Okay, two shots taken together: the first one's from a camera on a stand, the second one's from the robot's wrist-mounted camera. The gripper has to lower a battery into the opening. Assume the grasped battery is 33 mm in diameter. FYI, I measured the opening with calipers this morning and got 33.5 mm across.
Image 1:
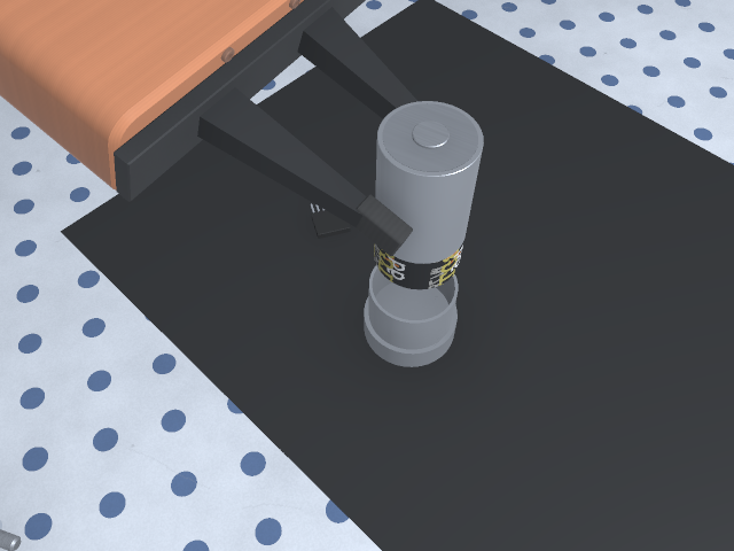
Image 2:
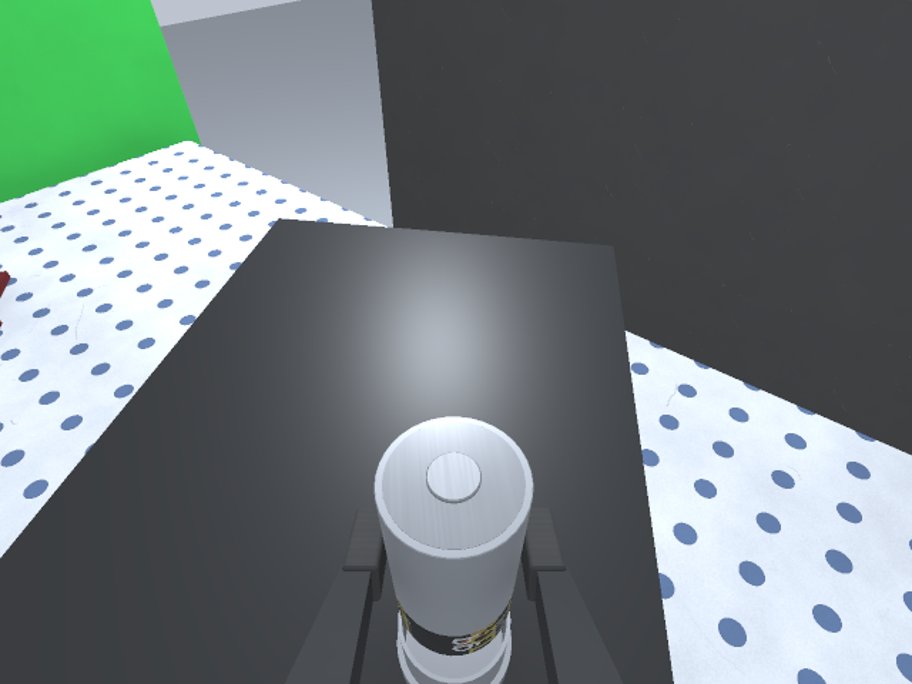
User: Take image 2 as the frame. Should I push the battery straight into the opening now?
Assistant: Yes. It's lined up and straight, so push it straight in.
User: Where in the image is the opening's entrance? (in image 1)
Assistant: (413, 284)
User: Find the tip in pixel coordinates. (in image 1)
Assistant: (417, 254)
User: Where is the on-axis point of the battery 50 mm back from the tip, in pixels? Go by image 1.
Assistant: (427, 161)
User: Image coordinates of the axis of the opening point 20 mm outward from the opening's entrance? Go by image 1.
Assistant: (416, 255)
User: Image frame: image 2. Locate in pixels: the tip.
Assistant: (454, 591)
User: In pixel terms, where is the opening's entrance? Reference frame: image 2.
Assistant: (454, 616)
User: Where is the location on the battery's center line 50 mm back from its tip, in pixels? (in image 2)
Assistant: (453, 505)
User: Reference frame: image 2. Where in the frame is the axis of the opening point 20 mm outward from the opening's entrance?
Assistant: (454, 593)
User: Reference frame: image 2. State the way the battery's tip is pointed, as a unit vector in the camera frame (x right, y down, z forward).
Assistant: [0.00, 0.73, 0.68]
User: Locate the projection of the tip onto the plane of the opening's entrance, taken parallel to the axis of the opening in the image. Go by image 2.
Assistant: (454, 616)
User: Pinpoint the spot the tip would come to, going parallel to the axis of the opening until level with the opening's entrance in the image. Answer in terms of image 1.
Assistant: (413, 285)
